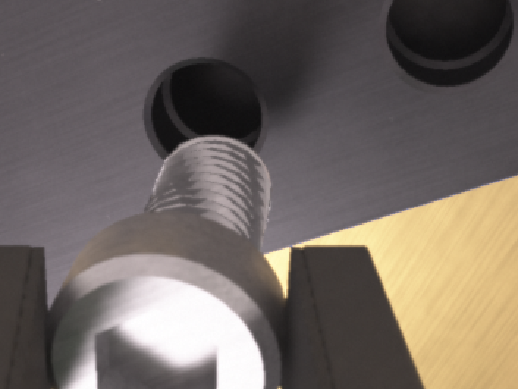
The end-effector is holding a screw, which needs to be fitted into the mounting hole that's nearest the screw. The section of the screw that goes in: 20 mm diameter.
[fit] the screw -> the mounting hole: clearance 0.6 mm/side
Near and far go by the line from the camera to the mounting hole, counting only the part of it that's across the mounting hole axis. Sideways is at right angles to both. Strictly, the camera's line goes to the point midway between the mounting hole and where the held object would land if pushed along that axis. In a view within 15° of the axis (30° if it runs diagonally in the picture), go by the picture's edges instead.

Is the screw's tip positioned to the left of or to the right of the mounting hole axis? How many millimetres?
Right, 7.3 mm
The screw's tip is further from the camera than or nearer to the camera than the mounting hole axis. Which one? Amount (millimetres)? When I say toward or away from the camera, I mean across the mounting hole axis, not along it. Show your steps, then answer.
Tip at (216, 185), mounting hole at (205, 119)
Gap along the axis ≈ 17.9 mm
Pushed straight in, it lands at (233, 150)
Its miss has a component of 14.5 px further from the camera
Scale that way ≈ 4.98 px/mm
Offset = 14.5 / 4.98 = 2.9 mm
Final answer: Further, 2.9 mm
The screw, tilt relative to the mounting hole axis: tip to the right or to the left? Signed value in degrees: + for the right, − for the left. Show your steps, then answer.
Tip at (216, 185)
50 mm back along its center line: (166, 340)
If it were straight, that would be at (150, 328)
The difference has a component of 19.4 px to the right
At about 7.62 px/mm, that's 19.4 / 7.62 = 2.5 mm
Its back end leans asin(2.5 / 50) = 3° that way, so its tip points to the left
Final answer: -3
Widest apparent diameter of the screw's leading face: 105 px
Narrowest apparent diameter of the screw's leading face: 94 px
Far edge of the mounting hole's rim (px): (181, 165)
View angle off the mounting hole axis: 21°
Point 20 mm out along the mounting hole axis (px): (183, 157)
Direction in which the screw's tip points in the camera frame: [0.19, -0.43, 0.88]
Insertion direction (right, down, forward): [0.23, -0.40, 0.89]
